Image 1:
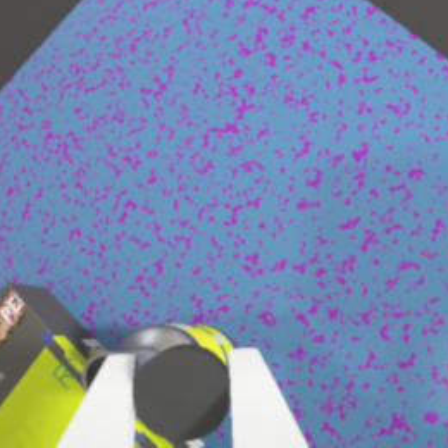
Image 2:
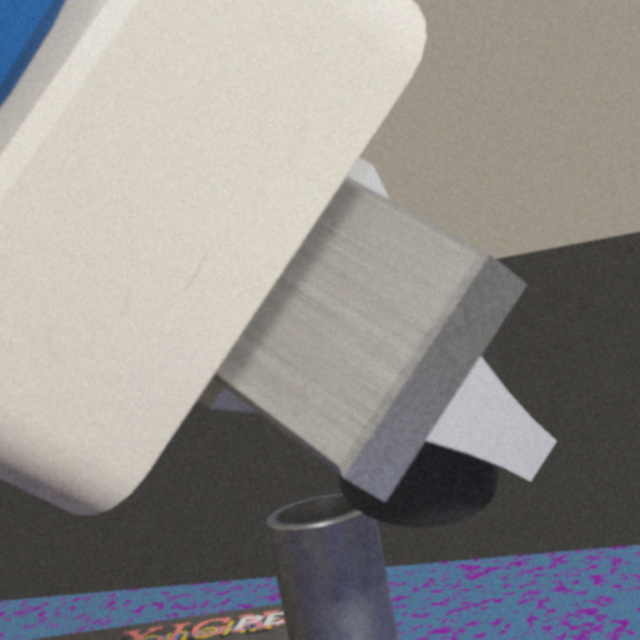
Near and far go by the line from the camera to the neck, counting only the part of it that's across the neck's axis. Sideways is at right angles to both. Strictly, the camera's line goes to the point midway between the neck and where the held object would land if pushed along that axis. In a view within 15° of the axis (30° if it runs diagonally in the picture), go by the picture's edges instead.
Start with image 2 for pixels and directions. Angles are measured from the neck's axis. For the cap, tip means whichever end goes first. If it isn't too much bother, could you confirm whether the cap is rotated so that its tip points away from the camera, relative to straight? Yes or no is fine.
Yes
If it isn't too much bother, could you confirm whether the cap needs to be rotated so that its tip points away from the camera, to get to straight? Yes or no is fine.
No
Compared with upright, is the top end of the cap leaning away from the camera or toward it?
toward
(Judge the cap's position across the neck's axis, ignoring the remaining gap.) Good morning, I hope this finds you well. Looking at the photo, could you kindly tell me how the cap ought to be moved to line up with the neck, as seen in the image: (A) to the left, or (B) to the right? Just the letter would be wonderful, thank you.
A
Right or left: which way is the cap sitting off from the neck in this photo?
right
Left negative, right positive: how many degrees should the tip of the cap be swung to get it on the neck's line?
9°
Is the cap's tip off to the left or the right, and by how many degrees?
The left, 9°
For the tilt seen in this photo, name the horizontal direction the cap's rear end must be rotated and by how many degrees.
Left, 9°
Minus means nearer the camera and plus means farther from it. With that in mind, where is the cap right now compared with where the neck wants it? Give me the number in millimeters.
-21 mm
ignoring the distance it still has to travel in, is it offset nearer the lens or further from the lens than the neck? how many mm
nearer the lens, 21 mm
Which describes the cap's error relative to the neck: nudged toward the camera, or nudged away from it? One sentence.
It's nudged toward the camera.
